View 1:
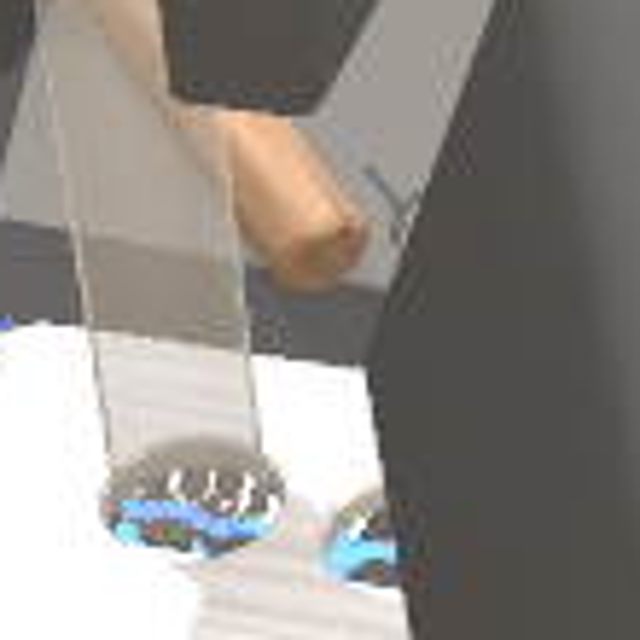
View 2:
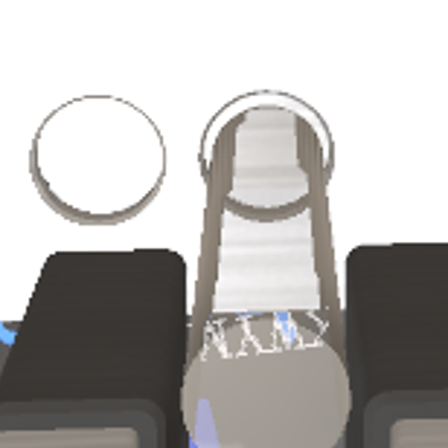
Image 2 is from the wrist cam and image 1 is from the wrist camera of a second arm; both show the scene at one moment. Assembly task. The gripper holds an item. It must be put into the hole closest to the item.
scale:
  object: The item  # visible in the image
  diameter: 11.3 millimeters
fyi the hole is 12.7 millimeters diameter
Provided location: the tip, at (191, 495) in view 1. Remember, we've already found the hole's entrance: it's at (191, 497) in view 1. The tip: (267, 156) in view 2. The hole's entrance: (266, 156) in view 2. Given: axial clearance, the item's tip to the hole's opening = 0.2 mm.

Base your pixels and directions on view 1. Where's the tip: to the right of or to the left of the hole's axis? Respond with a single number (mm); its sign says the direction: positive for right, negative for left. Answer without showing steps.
0.0
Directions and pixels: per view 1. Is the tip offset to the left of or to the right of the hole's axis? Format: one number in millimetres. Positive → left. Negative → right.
0.0
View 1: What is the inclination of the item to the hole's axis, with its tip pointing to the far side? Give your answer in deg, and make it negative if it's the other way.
0
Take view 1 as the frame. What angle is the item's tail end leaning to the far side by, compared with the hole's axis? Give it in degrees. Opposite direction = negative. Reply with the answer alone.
0
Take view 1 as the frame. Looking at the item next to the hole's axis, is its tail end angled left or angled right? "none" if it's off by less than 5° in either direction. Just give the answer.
none
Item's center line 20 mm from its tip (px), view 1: (161, 290)
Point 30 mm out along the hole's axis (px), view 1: (149, 182)
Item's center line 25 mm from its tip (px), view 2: (266, 249)
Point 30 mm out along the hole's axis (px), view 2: (264, 271)
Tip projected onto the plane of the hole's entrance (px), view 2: (267, 156)
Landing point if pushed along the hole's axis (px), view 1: (191, 497)
